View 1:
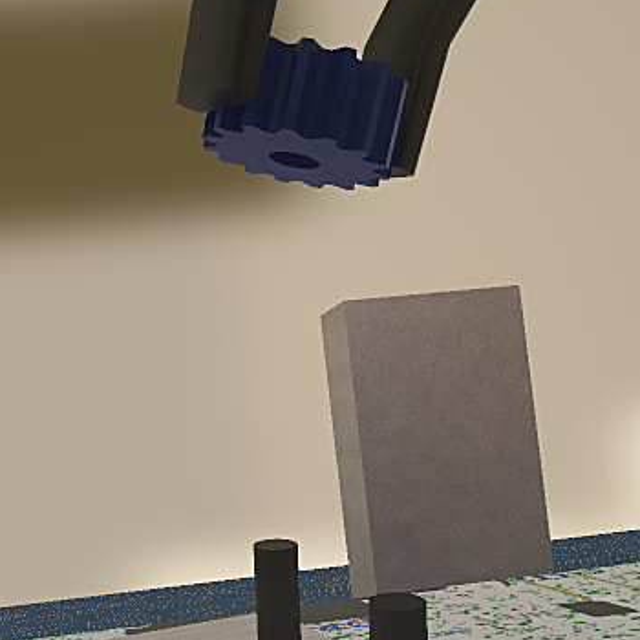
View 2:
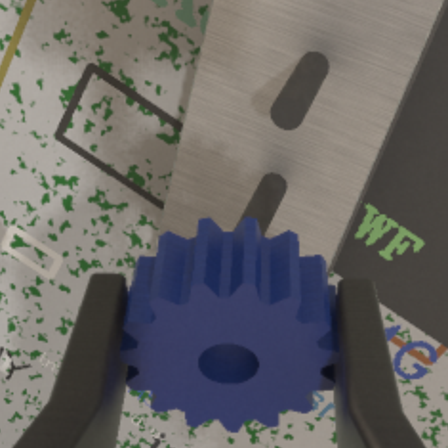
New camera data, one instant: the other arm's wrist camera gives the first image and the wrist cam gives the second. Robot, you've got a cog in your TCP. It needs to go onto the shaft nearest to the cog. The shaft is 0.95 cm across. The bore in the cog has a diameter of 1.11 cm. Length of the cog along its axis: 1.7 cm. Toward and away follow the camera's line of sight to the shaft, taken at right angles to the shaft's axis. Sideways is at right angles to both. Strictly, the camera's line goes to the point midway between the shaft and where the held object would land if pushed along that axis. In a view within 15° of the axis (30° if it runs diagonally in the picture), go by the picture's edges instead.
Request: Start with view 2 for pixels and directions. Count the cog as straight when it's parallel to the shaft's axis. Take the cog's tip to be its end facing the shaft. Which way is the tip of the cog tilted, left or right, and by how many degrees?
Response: Left, 16 degrees

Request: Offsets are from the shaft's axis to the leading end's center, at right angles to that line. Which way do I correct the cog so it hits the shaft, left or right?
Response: left

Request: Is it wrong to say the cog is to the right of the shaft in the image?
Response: No

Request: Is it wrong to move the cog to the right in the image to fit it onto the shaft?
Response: Yes
